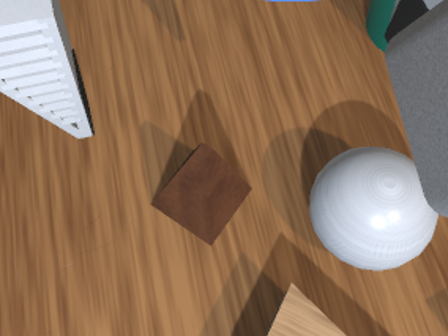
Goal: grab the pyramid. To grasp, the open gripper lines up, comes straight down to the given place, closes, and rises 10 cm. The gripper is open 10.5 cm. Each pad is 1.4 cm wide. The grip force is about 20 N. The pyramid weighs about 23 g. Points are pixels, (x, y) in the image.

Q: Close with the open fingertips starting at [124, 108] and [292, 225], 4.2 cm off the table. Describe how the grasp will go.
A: It's held firmly, and lifts cleanly.
